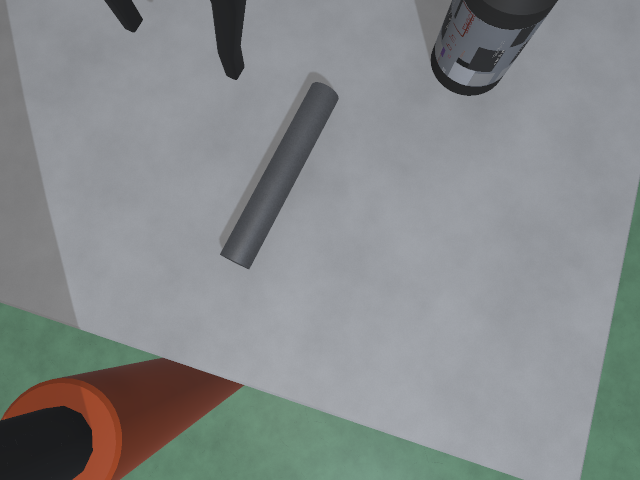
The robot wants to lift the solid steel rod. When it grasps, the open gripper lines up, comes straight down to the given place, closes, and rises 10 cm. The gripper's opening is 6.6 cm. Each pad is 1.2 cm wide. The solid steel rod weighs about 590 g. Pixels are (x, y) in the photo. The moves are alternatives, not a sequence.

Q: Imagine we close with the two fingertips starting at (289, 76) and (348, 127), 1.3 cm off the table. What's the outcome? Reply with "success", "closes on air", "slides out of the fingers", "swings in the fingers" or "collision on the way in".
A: swings in the fingers

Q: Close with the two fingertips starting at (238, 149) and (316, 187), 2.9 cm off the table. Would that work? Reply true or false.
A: false

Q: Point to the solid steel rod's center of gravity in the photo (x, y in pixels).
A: (281, 174)

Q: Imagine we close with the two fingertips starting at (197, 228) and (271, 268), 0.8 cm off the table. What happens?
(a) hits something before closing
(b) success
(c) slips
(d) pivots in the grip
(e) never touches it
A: d

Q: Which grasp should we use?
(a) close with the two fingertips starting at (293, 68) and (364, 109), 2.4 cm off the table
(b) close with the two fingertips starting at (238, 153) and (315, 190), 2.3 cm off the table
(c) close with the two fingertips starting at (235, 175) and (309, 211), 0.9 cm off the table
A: (c)

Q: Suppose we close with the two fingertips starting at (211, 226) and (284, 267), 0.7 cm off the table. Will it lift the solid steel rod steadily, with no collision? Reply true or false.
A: false
